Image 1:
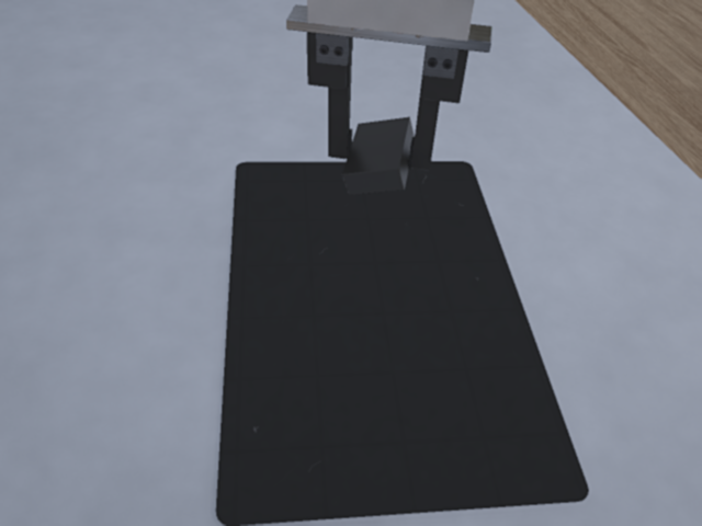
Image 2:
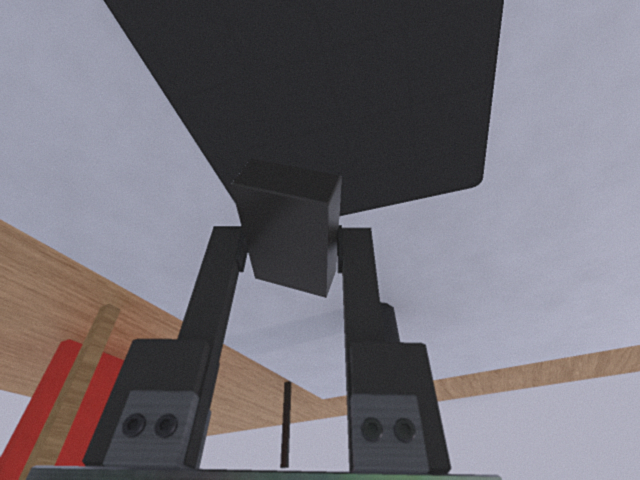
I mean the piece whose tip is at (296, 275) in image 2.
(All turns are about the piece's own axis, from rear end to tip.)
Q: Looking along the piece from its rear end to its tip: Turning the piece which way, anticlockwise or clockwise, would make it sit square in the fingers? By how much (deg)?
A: Anticlockwise, 17 degrees
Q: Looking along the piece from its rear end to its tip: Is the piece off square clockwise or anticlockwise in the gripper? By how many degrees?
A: Clockwise, 17 degrees
